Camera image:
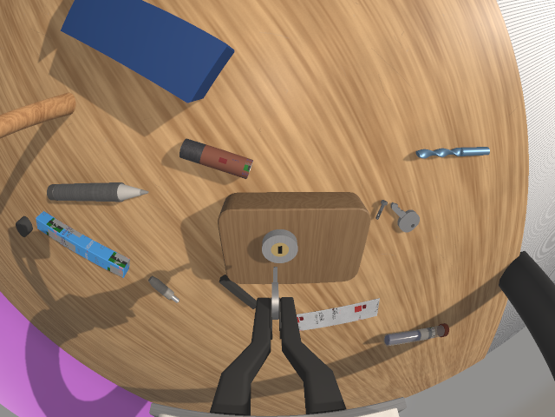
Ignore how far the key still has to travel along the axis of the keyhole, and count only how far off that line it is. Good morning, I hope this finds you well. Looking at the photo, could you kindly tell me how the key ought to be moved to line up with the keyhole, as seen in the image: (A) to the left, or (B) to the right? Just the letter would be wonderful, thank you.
B
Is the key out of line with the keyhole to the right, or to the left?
left
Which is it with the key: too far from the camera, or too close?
Too far from the camera, 3 mm.
